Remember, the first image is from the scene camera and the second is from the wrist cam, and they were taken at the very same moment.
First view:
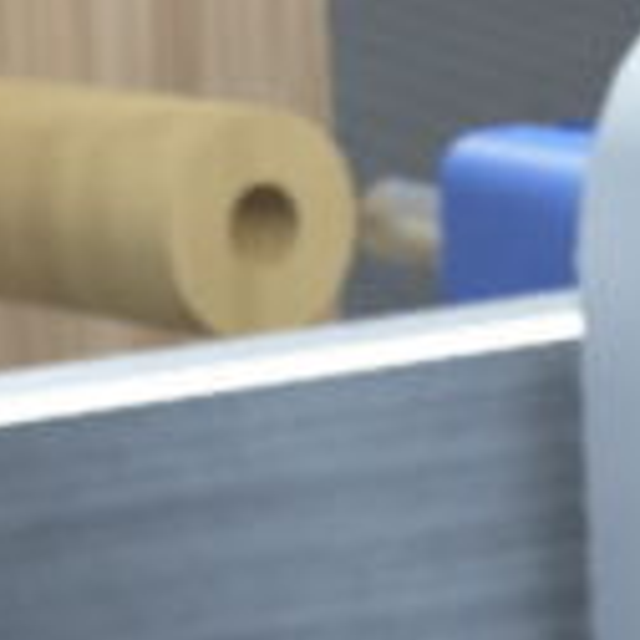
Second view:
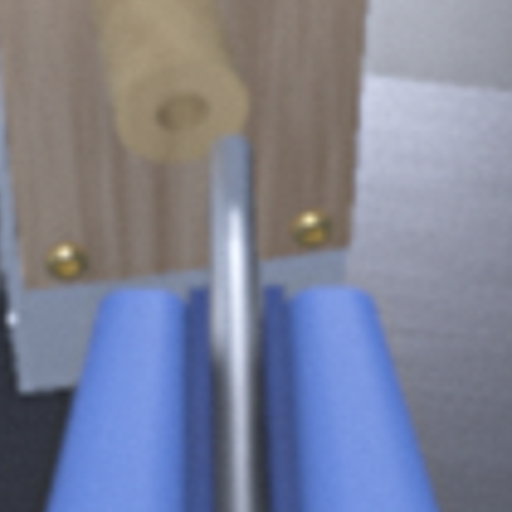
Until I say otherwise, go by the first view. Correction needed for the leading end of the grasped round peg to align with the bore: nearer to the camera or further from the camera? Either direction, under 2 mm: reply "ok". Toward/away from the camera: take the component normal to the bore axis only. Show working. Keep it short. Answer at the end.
The first view: tip at (389, 219), bore at (263, 227)
The second view: tip at (230, 152), bore at (182, 113)
Let g be the gap along the axis, d the offset away from the first view's camera, and s the offset downward in the first view
s ≈ -1.4 mm
In the first view it looks 6.5 mm out along the axis: 0.62 g + 0.79 d = 6.5
In the second view it looks 3.2 mm across the axis (right is positive): 0.91 d - 0.42 s = 3.2
Solving: g = 6.8 mm, d = 2.9 mm
=> Nearer
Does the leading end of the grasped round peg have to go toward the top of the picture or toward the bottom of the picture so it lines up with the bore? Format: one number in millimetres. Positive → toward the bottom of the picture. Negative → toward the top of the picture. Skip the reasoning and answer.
+1.4
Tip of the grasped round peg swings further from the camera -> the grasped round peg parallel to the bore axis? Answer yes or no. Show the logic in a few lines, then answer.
If it were straight, the grasped round peg would be seen about 40° from end-on
It's seen about 30° from end-on
Its back end leans 40 - 30 = 10° nearer to the camera, so its tip points further from the camera
=> No
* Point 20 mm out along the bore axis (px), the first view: (504, 262)
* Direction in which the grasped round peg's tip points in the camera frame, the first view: [-0.44, -0.22, 0.87]
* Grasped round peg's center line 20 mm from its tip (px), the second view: (234, 312)
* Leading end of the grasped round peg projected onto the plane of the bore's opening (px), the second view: (215, 104)
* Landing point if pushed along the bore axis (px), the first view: (309, 207)
